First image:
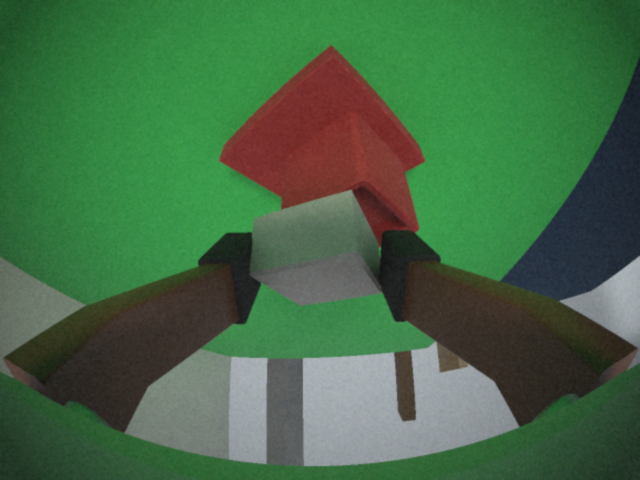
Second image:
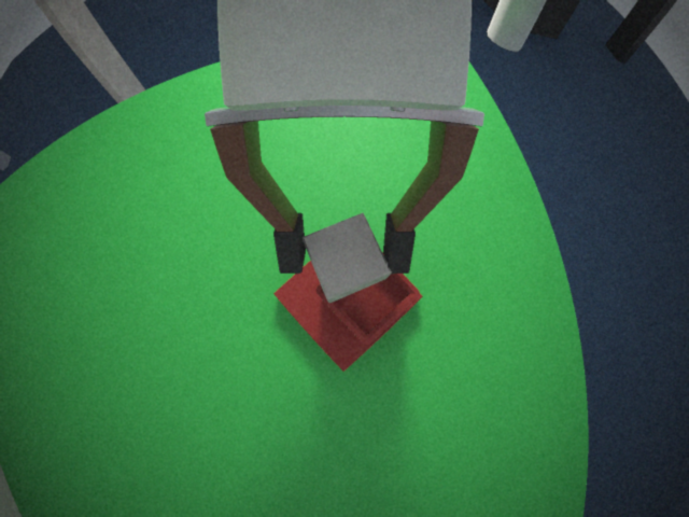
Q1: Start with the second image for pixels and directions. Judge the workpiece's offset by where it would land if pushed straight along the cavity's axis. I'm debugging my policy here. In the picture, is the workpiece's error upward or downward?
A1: Upward

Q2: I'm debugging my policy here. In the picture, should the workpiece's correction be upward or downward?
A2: Downward

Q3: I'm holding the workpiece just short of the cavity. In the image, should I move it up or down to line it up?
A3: down

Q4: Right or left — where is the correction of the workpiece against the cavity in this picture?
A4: Right

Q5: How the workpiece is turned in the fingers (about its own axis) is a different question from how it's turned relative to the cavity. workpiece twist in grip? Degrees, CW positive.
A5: -23°

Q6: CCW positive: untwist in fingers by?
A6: -23°

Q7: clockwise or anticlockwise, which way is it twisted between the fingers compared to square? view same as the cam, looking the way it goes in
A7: anticlockwise

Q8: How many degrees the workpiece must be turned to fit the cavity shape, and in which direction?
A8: 19° counterclockwise

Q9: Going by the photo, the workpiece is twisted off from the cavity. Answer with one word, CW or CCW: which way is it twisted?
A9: CW
